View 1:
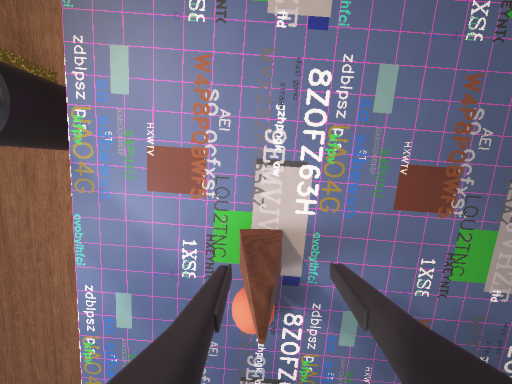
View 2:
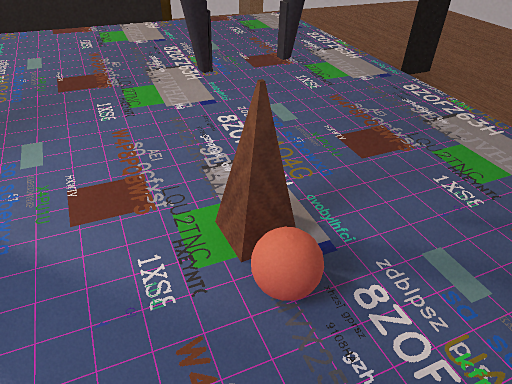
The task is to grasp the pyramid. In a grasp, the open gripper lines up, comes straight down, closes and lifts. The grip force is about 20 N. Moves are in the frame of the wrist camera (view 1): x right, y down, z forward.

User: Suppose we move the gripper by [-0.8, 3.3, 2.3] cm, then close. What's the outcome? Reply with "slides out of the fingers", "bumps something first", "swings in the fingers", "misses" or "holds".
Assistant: holds
